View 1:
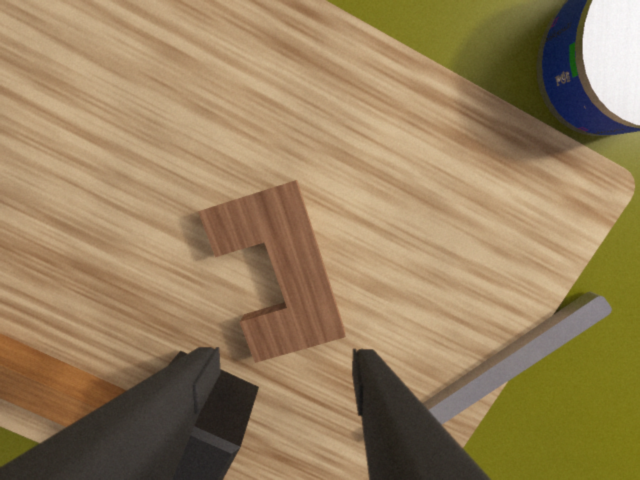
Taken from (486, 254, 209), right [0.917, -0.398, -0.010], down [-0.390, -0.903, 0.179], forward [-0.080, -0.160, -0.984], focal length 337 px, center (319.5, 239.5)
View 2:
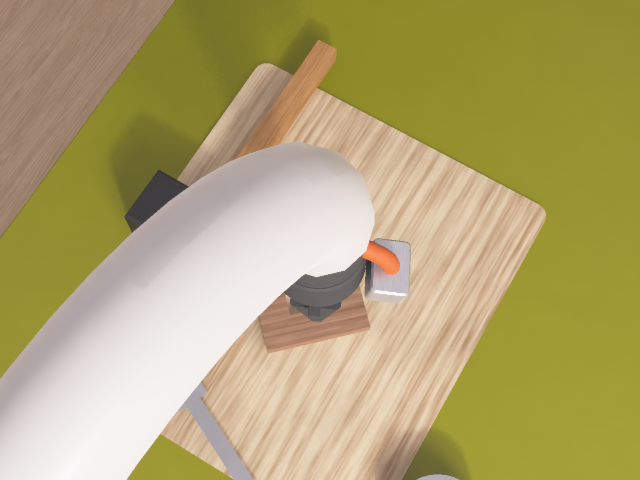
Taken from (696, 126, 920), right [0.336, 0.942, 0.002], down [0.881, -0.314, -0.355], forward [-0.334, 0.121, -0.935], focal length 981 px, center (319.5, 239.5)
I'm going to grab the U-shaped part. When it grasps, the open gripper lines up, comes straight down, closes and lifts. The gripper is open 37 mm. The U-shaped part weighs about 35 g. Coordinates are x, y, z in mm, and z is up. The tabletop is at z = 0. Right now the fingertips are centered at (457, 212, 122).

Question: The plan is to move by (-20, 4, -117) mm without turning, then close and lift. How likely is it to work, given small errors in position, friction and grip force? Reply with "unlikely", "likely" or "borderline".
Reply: unlikely
